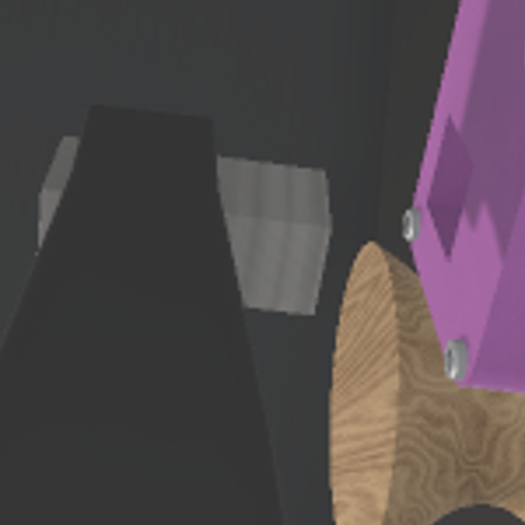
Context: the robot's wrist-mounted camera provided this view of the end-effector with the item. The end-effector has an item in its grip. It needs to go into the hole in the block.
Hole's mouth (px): (448, 186)
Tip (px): (319, 241)
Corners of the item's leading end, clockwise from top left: (325, 170), (331, 227), (313, 315), (309, 252)
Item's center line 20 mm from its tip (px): (206, 226)
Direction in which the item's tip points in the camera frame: [0.99, 0.13, 0.00]
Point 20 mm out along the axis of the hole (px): (339, 172)
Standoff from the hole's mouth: 23 mm
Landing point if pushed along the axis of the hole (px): (449, 256)
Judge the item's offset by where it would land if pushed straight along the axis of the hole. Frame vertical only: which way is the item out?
Toward the bottom
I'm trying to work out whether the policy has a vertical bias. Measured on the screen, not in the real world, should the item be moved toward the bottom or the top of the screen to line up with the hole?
Top
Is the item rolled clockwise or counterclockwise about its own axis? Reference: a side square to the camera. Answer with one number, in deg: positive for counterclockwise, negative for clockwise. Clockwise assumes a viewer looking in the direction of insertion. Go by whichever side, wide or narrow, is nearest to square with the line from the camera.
-34.3
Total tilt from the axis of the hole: 2.0°
